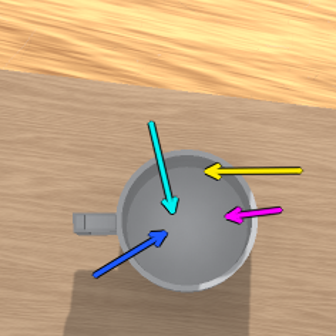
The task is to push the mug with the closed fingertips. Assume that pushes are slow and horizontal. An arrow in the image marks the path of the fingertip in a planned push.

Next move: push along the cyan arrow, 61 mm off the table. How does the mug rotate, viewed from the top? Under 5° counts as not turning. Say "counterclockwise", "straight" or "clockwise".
straight
